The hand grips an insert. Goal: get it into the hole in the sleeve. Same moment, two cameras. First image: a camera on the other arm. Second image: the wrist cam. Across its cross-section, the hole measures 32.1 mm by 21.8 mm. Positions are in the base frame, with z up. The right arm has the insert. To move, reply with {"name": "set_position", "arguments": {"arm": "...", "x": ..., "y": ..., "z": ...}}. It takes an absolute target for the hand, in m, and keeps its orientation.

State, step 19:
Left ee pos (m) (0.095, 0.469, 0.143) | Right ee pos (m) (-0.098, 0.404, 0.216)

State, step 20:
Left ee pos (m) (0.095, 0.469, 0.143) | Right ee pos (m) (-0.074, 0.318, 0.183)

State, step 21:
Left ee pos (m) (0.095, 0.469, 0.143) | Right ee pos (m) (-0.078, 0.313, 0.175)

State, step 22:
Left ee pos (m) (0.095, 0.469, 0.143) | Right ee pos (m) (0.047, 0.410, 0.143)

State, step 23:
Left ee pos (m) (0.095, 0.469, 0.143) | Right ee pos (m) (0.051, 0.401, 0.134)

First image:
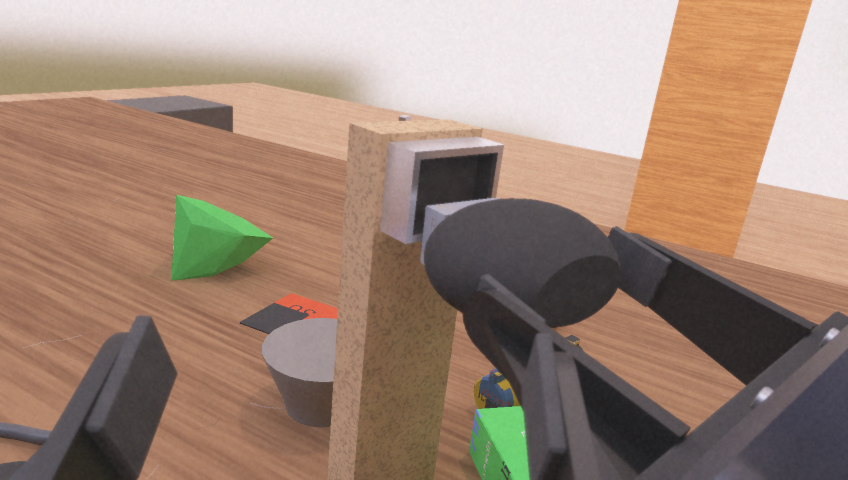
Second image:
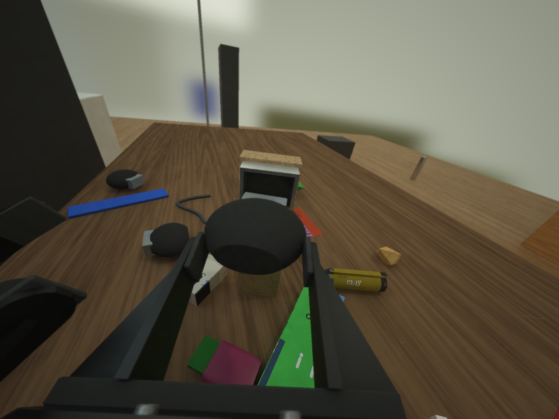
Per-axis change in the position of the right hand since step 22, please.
(0.004, -0.009, -0.009)
